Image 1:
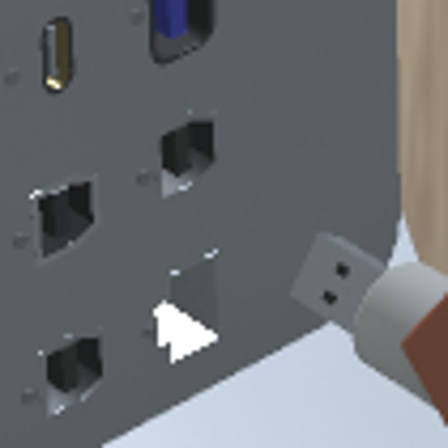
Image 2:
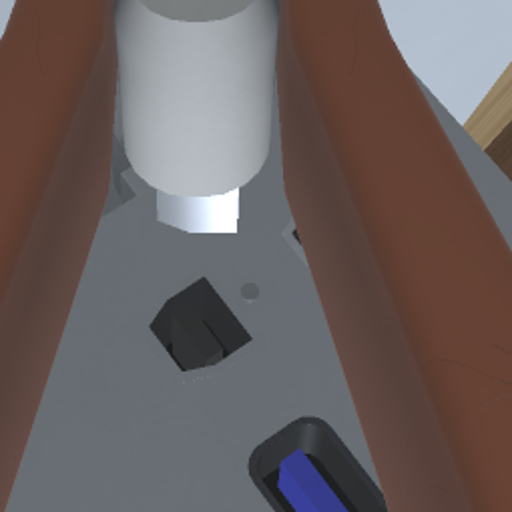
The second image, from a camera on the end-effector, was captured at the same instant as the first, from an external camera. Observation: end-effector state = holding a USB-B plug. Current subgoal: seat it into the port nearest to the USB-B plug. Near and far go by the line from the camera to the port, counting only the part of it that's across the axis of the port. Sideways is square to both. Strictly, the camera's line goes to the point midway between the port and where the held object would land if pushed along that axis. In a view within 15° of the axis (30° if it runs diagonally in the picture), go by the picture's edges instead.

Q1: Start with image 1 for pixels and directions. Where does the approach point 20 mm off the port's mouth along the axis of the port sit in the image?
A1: (301, 225)
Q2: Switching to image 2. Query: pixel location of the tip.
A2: (197, 194)
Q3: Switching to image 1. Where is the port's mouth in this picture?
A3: (187, 153)
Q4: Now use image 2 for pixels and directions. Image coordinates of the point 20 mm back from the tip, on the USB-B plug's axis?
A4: (196, 87)
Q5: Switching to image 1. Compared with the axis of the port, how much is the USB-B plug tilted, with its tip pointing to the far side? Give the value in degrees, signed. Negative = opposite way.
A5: 0.0
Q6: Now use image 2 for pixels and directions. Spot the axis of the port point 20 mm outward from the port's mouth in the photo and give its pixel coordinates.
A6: (196, 247)
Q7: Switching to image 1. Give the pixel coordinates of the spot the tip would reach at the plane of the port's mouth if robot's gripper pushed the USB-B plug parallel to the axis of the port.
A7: (177, 175)
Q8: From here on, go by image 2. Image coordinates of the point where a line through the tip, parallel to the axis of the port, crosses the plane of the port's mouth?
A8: (197, 302)
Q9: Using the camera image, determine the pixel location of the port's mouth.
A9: (197, 328)
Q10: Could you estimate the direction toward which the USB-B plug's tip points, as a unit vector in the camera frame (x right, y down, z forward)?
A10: [0.00, 0.52, 0.85]
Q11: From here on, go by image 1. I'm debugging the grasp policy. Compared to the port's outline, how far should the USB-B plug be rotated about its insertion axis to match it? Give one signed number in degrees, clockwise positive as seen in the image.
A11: -35.3°
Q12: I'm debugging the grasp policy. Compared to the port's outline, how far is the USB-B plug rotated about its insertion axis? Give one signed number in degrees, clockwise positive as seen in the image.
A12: 35.3°
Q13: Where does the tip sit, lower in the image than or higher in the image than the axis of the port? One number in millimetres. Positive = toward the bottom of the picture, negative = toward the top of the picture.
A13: 3
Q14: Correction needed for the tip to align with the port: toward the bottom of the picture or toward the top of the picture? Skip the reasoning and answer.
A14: Up
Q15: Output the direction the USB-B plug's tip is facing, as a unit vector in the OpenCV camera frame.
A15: [-0.66, -0.36, 0.66]
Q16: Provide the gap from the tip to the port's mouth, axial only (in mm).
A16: 25
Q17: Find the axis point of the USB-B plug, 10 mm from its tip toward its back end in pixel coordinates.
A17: (381, 304)
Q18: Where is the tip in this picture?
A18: (322, 267)
